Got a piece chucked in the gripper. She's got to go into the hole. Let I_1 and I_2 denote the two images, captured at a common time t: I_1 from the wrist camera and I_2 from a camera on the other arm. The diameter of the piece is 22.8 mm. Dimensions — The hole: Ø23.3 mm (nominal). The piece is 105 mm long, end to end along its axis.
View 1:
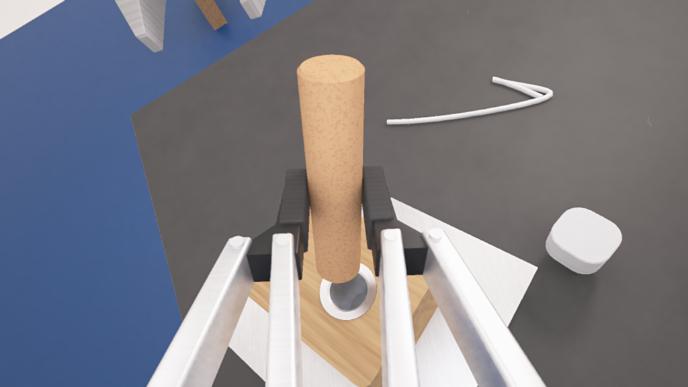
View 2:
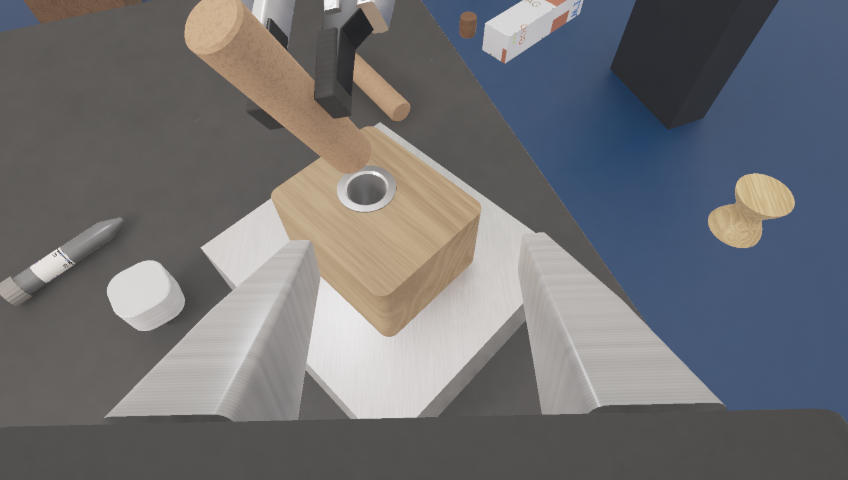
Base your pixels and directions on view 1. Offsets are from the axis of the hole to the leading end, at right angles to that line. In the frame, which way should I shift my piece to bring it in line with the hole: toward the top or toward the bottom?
bottom
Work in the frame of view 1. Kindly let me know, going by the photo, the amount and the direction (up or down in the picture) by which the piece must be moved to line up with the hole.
Down, 3.2 mm
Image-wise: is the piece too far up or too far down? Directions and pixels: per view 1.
Too far up
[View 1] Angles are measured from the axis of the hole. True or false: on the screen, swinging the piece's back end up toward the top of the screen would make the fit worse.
True
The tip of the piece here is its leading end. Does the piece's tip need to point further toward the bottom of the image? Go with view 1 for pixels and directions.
No
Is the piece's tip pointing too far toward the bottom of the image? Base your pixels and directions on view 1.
Yes
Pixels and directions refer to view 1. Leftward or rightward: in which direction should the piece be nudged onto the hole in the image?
Leftward
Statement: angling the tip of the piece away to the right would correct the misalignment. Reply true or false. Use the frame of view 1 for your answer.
true
